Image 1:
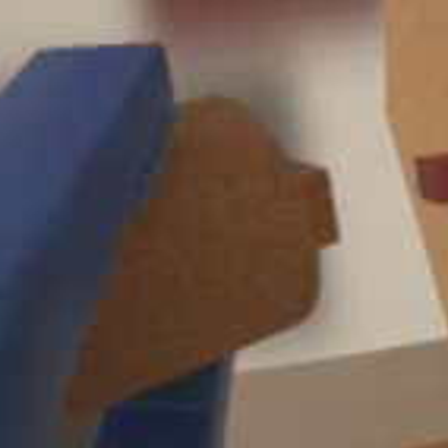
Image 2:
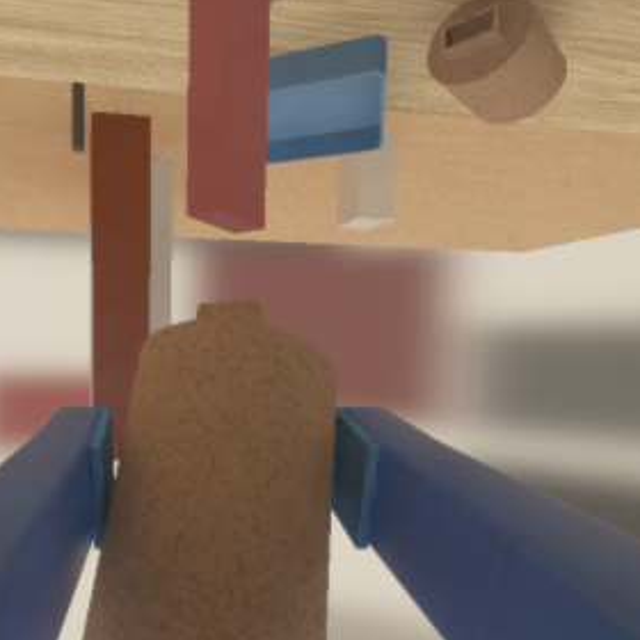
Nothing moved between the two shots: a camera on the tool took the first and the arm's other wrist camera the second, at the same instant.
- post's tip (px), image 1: [426, 180]
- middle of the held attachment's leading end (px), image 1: [296, 193]
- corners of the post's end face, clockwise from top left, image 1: [413, 157], [435, 158], [442, 206], [419, 198]
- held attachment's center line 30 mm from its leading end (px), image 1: [141, 247]
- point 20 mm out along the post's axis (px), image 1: [310, 197]
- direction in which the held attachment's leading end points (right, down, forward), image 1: [0.80, -0.27, 0.54]
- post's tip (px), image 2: [227, 223]
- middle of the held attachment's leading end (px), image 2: [241, 331]
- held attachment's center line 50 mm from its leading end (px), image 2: [213, 565]
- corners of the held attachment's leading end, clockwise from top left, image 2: [196, 302], [260, 298], [280, 356], [226, 357]
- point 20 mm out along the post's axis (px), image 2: [225, 320]
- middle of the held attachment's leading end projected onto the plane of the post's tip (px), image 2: [243, 230]
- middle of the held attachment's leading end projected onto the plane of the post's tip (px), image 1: [417, 175]
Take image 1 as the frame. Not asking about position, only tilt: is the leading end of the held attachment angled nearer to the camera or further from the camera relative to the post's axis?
further
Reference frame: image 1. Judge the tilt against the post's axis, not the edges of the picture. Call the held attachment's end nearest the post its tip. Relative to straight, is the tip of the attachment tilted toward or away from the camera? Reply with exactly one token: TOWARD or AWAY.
AWAY
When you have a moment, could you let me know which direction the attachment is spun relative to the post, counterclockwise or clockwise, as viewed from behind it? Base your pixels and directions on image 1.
Clockwise
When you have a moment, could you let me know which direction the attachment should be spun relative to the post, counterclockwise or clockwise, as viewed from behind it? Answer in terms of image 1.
Counterclockwise
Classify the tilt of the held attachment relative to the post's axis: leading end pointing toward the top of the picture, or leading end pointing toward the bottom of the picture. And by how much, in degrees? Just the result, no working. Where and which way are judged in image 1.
up, 10°
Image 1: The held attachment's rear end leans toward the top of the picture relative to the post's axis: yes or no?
no
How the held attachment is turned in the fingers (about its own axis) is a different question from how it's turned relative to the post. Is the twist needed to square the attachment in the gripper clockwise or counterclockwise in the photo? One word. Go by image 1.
clockwise
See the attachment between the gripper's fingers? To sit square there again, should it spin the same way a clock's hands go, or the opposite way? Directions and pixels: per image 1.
It should spin the same way as a clock's hands, by 22°.
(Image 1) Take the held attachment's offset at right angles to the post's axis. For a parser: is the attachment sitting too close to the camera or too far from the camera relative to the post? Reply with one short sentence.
It is too far from the camera.
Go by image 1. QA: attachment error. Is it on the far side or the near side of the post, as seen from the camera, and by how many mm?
Far side, 8.1 mm
